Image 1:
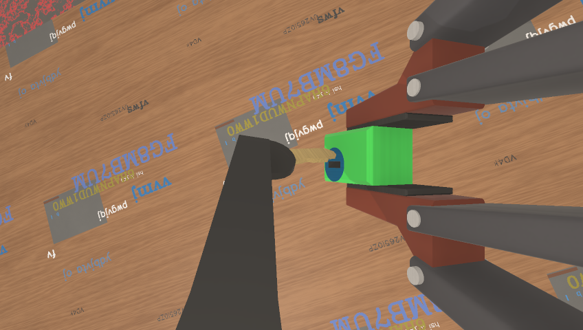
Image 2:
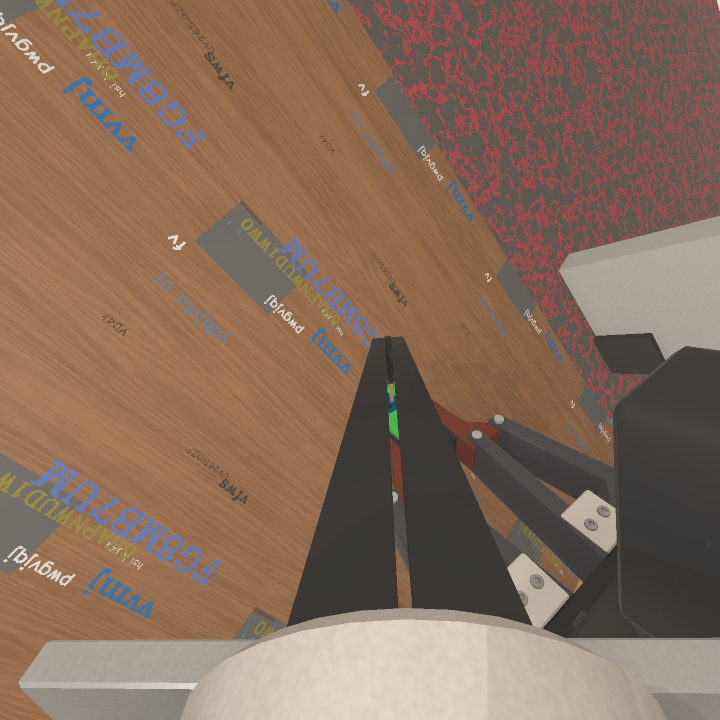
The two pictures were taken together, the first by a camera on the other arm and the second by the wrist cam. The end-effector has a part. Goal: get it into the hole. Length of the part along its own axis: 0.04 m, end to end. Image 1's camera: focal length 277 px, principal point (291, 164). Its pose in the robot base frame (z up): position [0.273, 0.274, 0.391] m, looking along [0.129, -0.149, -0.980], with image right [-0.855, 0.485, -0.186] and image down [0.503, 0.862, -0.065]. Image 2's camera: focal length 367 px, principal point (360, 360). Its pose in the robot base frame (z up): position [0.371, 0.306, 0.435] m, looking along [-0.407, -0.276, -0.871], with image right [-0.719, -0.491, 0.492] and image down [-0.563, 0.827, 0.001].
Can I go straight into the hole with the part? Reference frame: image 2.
No. Tilt the part's tail end 3° right, pivoting on its leading end. Roll it 36° counterclockwise, as seen from its tail end. Move the part 3.4 mm left and 2.0 mm closer to the camera. Then guide it straight in.
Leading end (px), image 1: (334, 154)
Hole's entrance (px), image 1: (334, 164)
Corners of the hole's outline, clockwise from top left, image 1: (328, 161), (340, 161), (340, 167), (328, 167)
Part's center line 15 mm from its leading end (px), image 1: (300, 156)
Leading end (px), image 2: (391, 399)
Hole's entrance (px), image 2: (385, 402)
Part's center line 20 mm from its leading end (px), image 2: (390, 373)
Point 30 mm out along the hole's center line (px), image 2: (385, 361)
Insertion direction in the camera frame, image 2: [0.05, 0.71, 0.70]
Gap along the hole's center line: 0.2 mm
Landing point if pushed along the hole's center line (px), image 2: (391, 399)
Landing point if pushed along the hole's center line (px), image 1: (334, 154)
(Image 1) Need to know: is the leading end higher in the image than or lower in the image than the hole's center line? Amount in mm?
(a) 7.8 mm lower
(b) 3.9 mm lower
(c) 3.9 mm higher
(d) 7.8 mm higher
c
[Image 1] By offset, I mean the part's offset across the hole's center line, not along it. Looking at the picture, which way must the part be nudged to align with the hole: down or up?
Down
